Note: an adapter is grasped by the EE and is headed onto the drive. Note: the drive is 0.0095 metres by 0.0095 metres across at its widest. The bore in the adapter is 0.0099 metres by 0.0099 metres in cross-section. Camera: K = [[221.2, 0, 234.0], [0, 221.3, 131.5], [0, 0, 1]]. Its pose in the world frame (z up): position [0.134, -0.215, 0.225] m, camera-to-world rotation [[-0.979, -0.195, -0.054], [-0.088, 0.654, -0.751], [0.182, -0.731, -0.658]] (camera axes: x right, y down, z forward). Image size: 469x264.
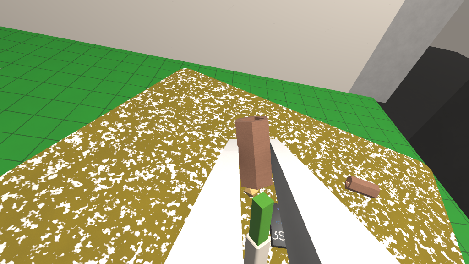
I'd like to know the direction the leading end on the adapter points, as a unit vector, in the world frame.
[-0.29, 0.47, -0.83]

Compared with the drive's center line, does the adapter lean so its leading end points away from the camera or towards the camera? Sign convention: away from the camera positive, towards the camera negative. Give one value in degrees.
-16

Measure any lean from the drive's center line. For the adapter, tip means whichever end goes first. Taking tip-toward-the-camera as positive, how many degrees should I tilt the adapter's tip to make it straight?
-16 degrees

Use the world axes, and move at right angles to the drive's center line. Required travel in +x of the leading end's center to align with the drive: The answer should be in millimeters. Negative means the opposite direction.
-4.6

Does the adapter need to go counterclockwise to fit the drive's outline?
Yes

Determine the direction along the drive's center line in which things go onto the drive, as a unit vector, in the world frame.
[-0.17, 0.21, -0.96]

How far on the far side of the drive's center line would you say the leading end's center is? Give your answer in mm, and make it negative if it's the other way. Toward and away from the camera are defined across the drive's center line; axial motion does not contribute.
1.0

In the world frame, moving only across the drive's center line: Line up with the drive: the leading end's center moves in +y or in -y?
+y

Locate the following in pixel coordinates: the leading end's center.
[256, 182]

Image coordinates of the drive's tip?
[263, 199]

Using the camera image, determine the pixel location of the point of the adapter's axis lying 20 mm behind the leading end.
[253, 148]

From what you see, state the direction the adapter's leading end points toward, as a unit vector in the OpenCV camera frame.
[0.09, 0.97, 0.21]

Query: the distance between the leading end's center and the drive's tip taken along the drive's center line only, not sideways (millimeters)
12.0

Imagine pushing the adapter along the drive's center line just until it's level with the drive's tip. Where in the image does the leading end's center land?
[255, 197]
